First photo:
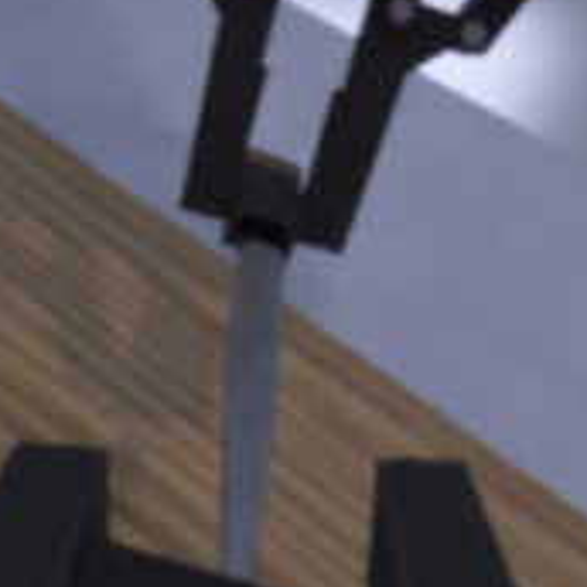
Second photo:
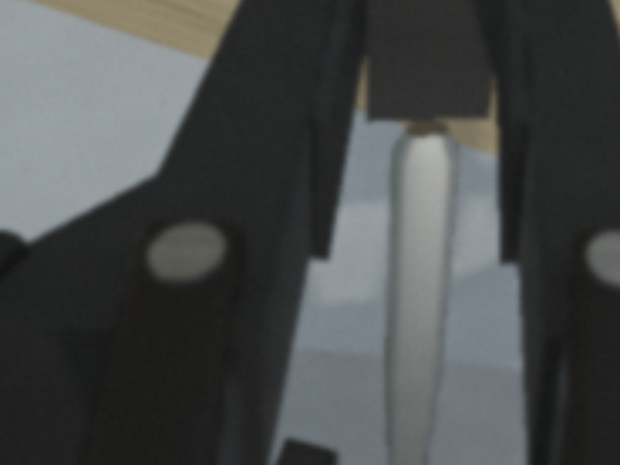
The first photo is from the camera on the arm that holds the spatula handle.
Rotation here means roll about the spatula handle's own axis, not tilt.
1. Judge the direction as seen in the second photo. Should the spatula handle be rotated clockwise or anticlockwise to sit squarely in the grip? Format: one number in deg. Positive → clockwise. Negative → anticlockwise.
18.3
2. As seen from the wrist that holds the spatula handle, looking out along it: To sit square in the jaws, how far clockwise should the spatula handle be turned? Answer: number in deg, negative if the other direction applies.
-18.3
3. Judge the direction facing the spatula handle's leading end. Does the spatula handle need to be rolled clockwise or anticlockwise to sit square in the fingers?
Clockwise
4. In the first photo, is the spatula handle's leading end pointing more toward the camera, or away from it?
Away
